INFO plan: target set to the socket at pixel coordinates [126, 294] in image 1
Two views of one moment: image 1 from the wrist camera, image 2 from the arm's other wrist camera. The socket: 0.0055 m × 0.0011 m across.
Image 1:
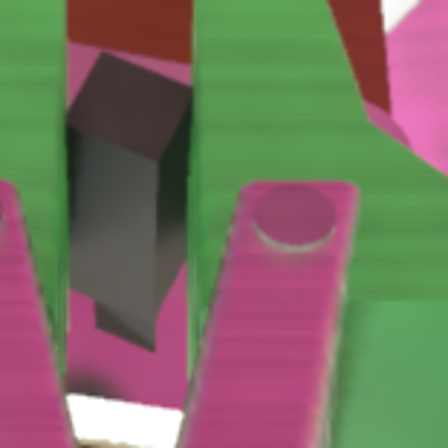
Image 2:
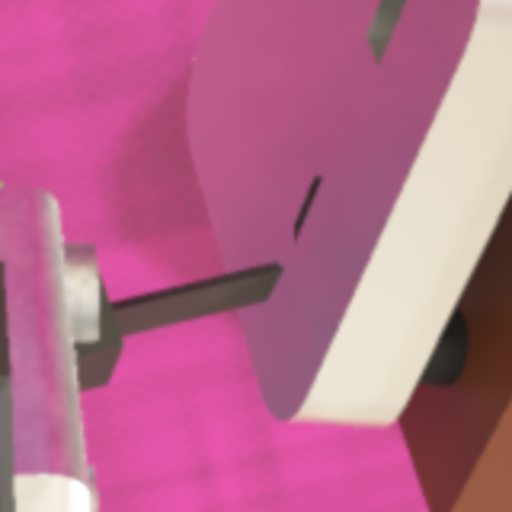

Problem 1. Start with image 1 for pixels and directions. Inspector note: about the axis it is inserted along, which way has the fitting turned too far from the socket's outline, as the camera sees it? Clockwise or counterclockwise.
clockwise
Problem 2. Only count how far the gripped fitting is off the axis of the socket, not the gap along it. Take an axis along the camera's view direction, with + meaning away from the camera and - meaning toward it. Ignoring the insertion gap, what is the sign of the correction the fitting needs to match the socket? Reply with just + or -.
+
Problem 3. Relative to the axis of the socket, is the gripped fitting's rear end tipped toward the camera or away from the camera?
Toward
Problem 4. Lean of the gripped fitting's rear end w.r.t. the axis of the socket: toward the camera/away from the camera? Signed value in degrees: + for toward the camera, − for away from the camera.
15
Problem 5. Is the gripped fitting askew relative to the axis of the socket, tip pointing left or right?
Right
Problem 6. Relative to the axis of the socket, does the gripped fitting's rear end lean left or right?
Left
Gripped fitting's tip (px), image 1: (127, 336)
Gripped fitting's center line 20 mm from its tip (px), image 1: (128, 211)
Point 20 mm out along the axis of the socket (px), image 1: (201, 134)
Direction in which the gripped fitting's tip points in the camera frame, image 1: [-0.03, 0.48, 0.88]
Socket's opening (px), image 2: (306, 205)
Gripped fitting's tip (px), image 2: (273, 279)
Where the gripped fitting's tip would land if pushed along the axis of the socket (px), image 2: (325, 283)
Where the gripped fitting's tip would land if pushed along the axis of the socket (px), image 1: (116, 360)
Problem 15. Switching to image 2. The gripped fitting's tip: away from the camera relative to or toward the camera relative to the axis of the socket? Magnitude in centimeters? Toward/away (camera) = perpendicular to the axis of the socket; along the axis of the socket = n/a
0.43 cm toward
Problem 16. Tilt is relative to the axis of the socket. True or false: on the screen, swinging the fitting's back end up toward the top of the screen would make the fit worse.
False
